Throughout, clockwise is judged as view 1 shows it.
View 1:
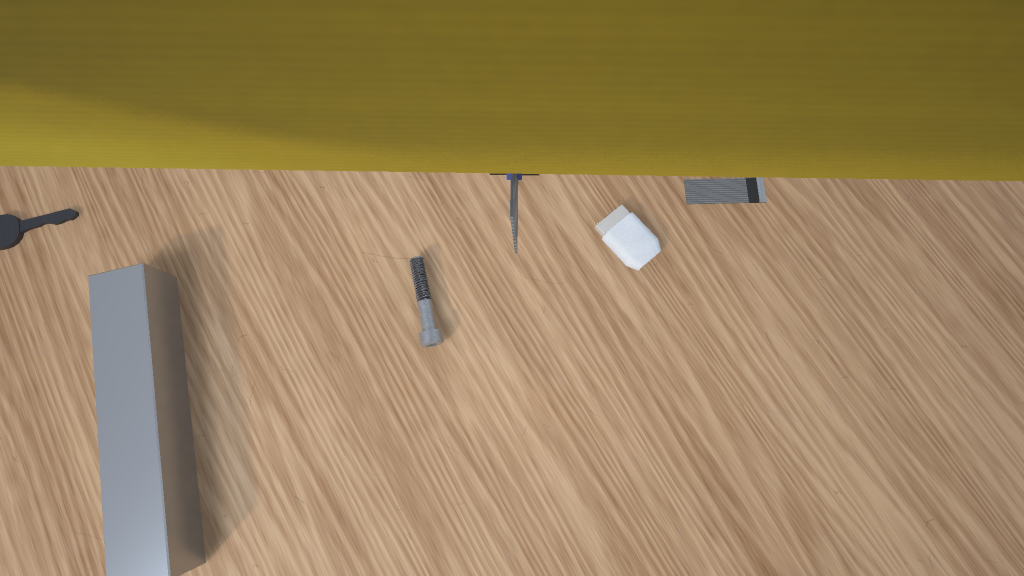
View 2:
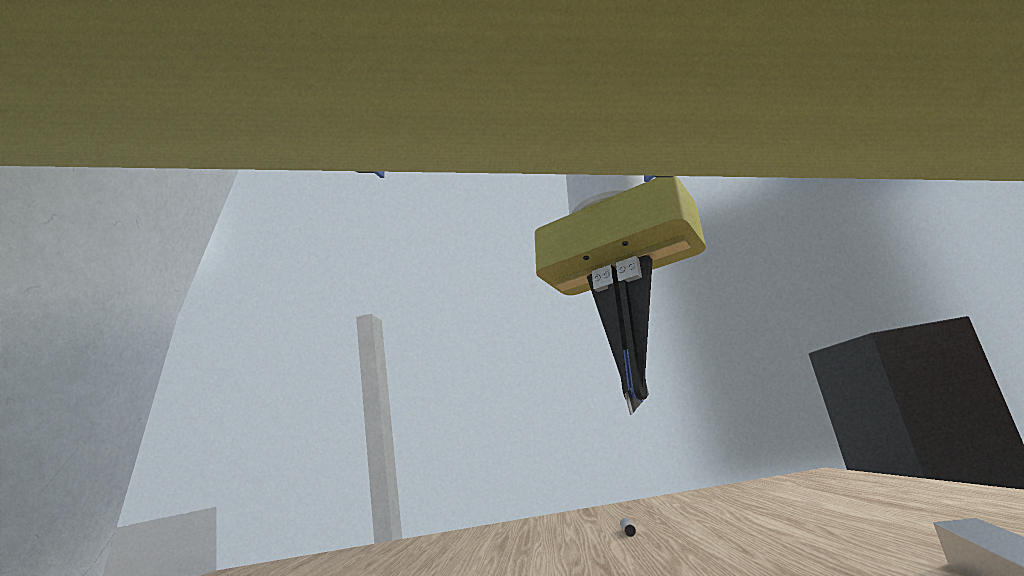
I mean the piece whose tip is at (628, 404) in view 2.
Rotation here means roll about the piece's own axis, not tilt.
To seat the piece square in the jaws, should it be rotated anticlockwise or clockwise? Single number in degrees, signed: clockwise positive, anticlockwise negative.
5
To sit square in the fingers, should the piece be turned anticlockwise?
no
